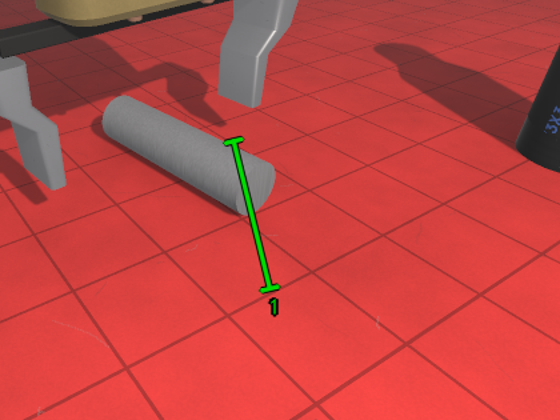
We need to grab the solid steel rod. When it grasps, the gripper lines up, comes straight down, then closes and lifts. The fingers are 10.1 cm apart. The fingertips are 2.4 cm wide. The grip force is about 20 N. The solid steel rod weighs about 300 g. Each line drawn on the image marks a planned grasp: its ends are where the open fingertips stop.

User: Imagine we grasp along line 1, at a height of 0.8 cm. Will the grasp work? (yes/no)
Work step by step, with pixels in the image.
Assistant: Open fingertips: (269, 288) and (233, 141)
Way in: clear.
The fingers overlap it by 1.6 cm from their tips.
They meet a corner or a slope.
That's too steep for friction to hold.
Answer: no
